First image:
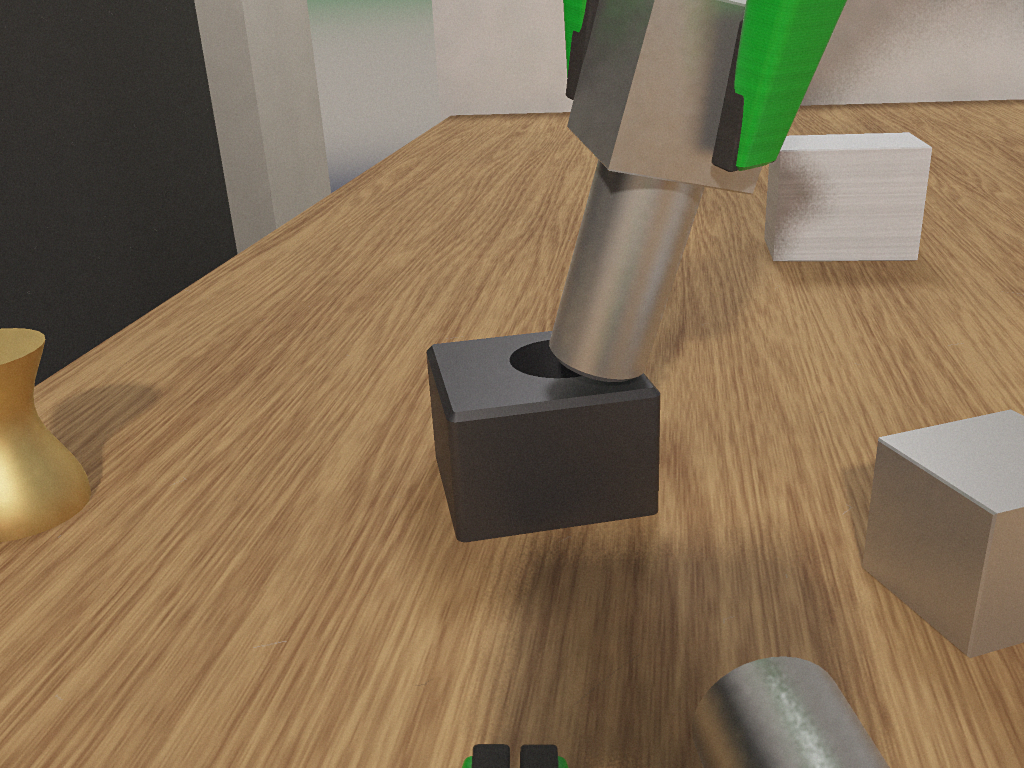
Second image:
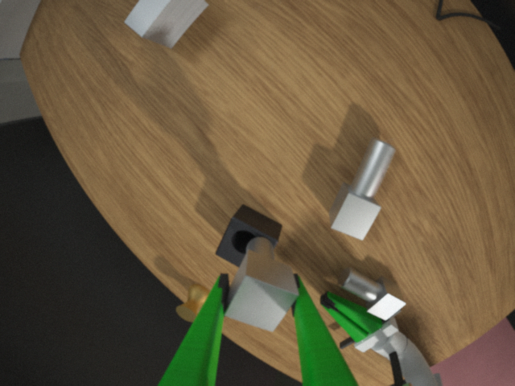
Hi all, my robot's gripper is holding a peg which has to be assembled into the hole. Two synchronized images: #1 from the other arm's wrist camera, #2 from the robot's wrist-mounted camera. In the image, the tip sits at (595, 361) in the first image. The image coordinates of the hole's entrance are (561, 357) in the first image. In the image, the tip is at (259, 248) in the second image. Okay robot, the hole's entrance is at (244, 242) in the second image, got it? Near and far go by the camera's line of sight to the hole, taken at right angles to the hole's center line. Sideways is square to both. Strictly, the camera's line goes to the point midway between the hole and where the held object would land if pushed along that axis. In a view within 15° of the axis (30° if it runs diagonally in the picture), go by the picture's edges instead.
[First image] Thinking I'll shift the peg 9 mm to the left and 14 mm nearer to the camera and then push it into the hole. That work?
No. That move goes the wrong way. Swing the peg's back end 16° to the left and 3° further from the camera, pivoting on its tip. Move the peg 9 mm to the left and 14 mm further from the camera. Then slide it straight in.
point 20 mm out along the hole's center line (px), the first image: (559, 291)
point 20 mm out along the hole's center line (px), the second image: (239, 253)
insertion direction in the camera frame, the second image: [0.22, -0.32, 0.92]
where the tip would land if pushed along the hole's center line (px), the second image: (260, 246)
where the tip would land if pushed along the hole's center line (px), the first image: (595, 376)
